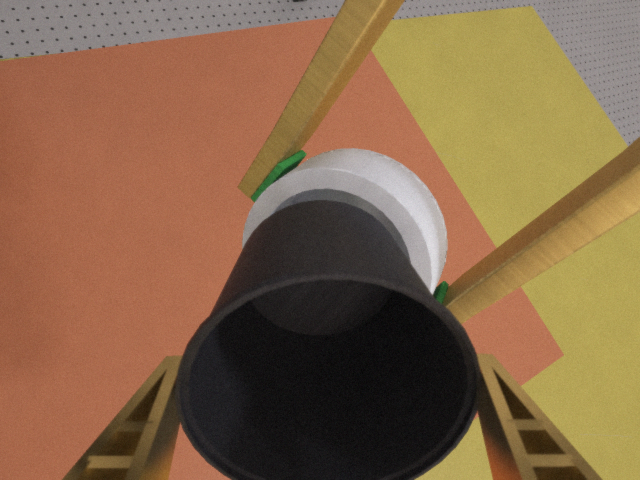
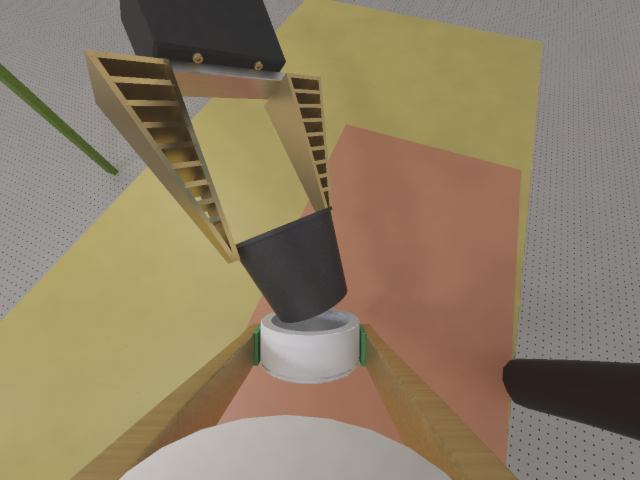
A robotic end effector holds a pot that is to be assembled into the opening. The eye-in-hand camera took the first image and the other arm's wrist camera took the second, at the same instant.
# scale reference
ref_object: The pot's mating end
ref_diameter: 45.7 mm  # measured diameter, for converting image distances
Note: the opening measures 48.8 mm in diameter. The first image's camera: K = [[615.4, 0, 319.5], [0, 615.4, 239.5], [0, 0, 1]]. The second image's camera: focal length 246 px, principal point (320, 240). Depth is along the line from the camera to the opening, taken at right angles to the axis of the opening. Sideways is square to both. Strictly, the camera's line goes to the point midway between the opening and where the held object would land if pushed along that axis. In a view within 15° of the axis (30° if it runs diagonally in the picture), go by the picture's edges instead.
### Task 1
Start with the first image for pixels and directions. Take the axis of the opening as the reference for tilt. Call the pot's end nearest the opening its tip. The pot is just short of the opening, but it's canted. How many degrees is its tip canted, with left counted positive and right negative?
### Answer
+23°
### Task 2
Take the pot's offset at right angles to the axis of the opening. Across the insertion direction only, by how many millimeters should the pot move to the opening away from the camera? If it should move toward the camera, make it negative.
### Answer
+2.6 mm
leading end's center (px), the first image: (320, 272)
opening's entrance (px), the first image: (332, 266)
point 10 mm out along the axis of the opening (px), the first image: (320, 280)
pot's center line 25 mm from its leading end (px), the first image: (324, 326)
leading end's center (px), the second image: (313, 301)
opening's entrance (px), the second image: (310, 318)
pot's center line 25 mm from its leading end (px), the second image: (297, 265)
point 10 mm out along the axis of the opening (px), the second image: (310, 302)
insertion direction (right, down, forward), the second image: [-0.01, 1.00, -0.03]
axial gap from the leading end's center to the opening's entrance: 11.0 mm
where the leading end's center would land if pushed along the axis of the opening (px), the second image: (313, 319)
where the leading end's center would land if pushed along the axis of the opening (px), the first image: (333, 257)
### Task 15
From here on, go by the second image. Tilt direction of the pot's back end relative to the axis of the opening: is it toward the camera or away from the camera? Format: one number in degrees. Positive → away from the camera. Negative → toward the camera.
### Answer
-8
